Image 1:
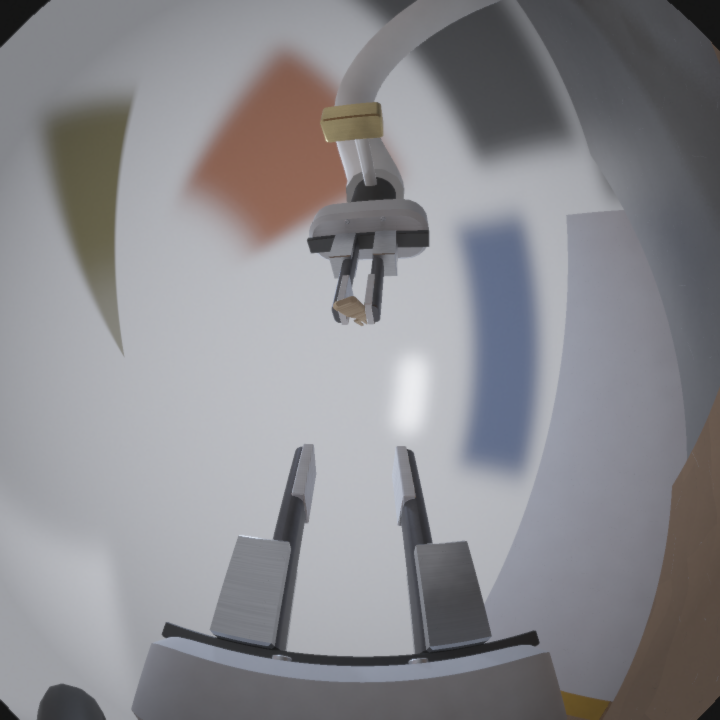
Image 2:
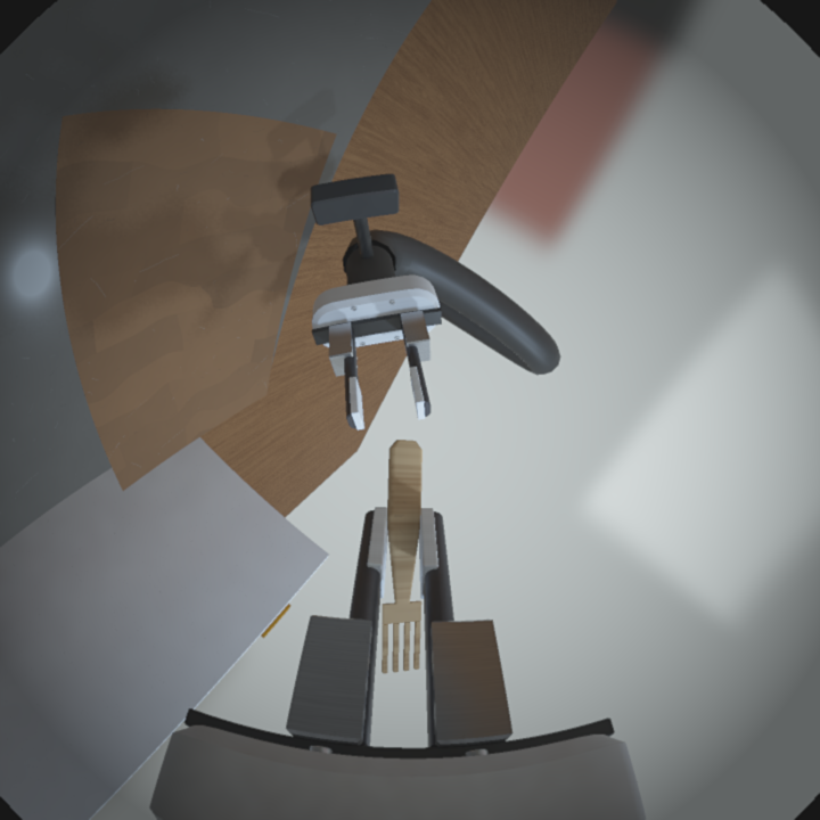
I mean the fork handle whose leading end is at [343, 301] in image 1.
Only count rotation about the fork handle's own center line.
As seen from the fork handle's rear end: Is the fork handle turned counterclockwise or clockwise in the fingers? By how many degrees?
clockwise, 18°

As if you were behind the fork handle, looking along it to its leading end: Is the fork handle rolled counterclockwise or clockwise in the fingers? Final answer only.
clockwise

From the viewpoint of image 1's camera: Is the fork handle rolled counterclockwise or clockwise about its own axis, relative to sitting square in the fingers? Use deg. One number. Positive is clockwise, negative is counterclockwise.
-18
